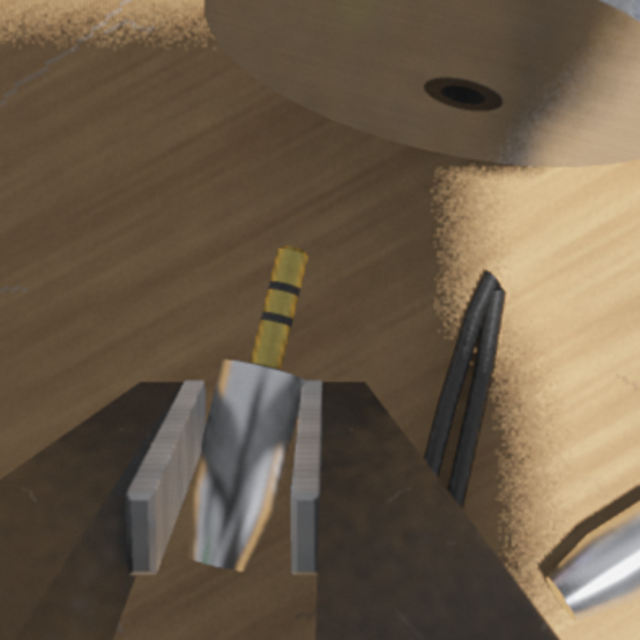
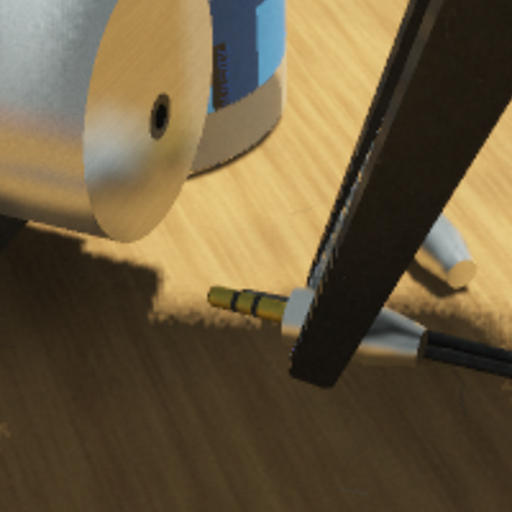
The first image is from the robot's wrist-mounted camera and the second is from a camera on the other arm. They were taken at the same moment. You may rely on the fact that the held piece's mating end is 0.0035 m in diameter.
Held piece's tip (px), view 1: (294, 248)
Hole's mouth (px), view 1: (463, 94)
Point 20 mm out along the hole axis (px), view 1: (414, 299)
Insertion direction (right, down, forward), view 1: [0.24, -0.96, 0.13]
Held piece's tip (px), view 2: (210, 294)
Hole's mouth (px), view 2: (160, 116)
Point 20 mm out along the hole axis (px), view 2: (277, 141)
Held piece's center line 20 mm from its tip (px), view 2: (328, 323)
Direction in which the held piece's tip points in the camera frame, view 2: [-0.95, -0.23, 0.22]
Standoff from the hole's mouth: 13.4 mm
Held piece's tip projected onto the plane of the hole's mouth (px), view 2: (133, 276)
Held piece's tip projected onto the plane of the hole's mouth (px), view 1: (322, 135)
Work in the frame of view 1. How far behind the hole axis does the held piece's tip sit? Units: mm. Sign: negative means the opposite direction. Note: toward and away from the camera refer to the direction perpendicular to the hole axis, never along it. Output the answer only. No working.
22.6
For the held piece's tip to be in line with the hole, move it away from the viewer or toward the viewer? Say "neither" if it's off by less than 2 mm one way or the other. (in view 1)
Toward
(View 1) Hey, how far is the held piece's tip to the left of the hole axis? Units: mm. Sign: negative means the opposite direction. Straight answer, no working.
12.9
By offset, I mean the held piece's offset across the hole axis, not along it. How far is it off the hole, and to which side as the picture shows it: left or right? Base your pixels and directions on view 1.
12.9 mm to the left
